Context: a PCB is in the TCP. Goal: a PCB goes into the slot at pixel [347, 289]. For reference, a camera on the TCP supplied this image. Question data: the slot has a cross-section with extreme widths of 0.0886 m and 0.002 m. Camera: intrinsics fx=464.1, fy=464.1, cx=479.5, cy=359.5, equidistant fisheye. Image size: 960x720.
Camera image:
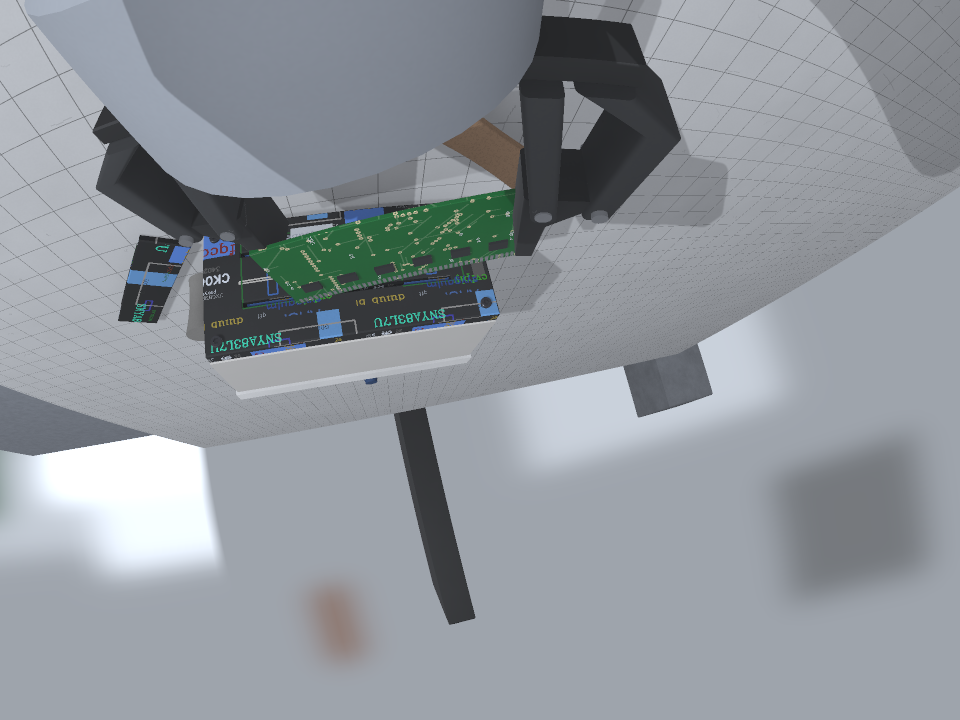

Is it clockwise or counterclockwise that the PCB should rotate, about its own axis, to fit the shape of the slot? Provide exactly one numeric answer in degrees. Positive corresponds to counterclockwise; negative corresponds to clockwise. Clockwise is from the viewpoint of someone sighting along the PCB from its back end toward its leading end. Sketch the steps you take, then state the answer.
Across its leading end, its midline runs from x=303, y=300 to x=510, y=254
Matched to the slot, that would run from x=303, y=301 to x=510, y=253
So it's rolled about 1° clockwise
So: 1
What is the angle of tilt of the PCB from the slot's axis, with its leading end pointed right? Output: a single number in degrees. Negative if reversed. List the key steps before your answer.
Leading end at x=405, y=276
30 mm back along its center line: x=391, y=240
If it were straight, that would be at x=415, y=235
The difference has a component of 23.1 px left
At about 3.02 px/mm, that's 23.1 / 3.02 = 7.6 mm
Its back end leans asin(7.6 / 30) = 15° that way, so its leading end points right
So: 15
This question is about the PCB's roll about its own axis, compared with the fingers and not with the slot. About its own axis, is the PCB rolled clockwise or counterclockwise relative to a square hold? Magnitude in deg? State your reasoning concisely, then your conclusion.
Across its leading end, its midline runs from x=303, y=300 to x=510, y=254
Square in the fingers, that would run from x=303, y=281 to x=513, y=273
So it's rolled about 11° counterclockwise
So: Counterclockwise, 11 deg
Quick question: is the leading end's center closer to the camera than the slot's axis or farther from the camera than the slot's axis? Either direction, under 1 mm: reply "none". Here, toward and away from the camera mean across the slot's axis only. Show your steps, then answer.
Leading end at x=405, y=276, slot at x=347, y=289
Gap along the axis ≈ 14.3 mm
Pushed straight in, it lands at x=401, y=291
Its miss has a component of 3.5 px farther from the camera
Scale that way ≈ 2.19 px/mm
Offset = 3.5 / 2.19 = 1.6 mm
So: Farther
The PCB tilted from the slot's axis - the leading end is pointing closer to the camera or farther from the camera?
Farther
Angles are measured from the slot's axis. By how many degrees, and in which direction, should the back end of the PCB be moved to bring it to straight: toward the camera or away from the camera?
5°, away from the camera
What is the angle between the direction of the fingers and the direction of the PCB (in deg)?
0 deg
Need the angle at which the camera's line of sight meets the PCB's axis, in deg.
25 deg
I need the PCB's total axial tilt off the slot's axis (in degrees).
15 deg
